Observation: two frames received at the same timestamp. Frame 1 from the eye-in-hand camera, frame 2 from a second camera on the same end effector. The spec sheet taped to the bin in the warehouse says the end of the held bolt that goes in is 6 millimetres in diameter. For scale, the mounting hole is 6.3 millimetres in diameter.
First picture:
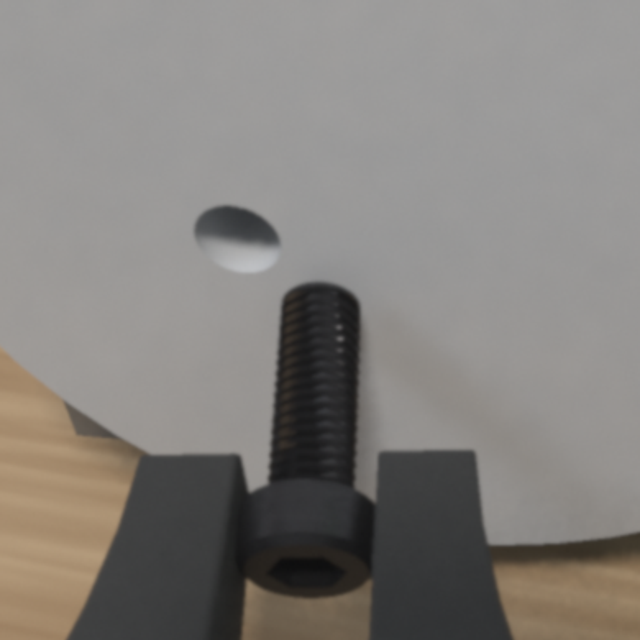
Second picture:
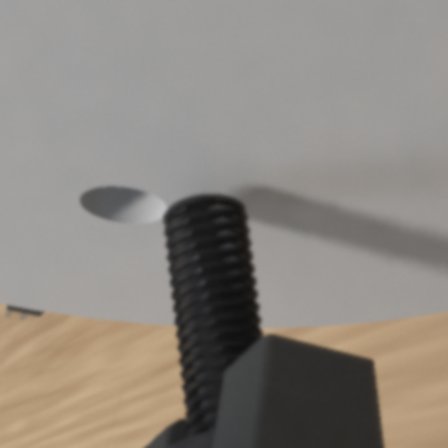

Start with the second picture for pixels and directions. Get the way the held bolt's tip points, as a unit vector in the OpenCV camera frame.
[-0.14, -0.95, 0.29]
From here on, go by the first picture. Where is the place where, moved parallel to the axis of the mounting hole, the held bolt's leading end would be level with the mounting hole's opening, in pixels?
(325,287)
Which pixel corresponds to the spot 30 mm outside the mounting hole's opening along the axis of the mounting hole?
(123,588)
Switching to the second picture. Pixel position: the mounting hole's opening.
(123,205)
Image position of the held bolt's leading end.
(204,212)
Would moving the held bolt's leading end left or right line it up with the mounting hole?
left
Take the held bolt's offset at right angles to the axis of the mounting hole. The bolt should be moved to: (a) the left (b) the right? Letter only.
a
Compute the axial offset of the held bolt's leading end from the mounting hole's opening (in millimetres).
1.8
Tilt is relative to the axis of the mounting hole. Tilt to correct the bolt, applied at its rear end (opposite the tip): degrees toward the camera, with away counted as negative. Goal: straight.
-4°
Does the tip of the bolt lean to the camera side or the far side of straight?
It leans to the far side, by 4°.
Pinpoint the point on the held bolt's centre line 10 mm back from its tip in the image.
(221,346)
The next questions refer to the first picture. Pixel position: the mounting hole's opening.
(237,239)
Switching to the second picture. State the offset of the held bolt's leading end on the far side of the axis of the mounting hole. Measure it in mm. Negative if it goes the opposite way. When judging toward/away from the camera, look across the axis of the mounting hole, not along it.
-4.4
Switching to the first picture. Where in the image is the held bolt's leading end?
(321,304)
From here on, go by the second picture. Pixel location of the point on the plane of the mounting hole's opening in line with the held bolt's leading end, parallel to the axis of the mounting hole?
(206,188)
